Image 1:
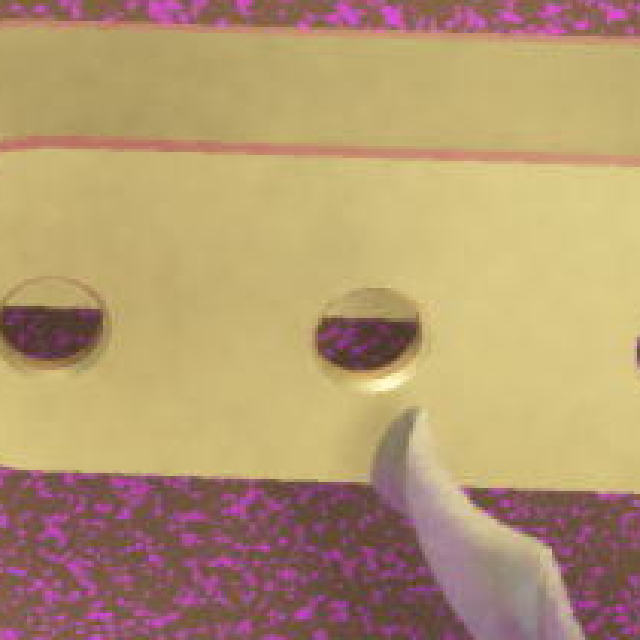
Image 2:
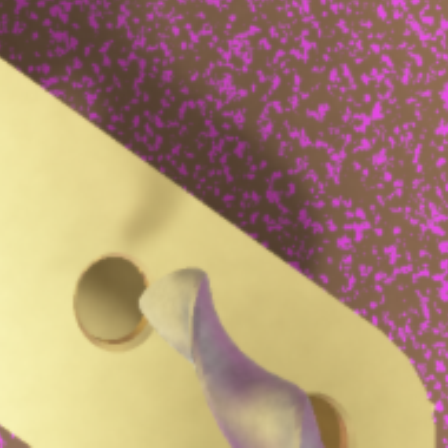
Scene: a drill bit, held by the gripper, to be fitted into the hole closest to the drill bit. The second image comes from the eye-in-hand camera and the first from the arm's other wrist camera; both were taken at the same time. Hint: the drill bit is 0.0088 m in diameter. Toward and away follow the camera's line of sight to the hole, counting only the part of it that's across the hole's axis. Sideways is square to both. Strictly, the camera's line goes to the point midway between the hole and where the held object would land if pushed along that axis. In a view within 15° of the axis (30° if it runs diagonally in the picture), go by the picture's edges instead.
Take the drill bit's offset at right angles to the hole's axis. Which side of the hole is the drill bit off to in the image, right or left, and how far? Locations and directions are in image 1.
Left, 2.4 mm

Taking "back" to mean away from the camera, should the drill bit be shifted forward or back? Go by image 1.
forward

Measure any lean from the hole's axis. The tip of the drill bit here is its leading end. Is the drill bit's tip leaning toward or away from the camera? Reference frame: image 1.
It's leaning away from the camera.

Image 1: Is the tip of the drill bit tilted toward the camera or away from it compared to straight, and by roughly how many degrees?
Away from the camera, 11°

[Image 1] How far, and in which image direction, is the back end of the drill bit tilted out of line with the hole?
8° to the right

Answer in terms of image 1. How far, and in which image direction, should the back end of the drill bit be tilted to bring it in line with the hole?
8° to the left
